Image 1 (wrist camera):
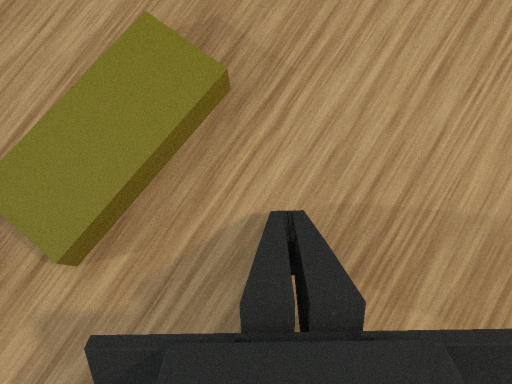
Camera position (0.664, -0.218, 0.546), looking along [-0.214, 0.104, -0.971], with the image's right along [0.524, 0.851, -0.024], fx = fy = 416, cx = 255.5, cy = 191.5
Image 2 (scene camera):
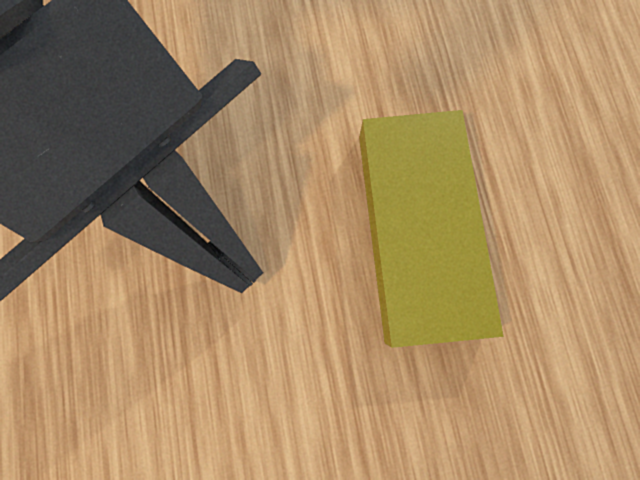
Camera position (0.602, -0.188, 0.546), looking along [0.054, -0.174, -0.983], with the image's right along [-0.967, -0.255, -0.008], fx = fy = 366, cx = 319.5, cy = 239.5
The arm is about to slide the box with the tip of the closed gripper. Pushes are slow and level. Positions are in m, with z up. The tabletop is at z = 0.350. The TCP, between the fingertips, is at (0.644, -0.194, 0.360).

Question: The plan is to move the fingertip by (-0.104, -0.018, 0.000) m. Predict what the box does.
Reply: It slides, and turns counterclockwise by about 35° (seen from above).

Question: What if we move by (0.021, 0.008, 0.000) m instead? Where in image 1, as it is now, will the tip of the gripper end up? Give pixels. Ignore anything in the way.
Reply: (328, 256)
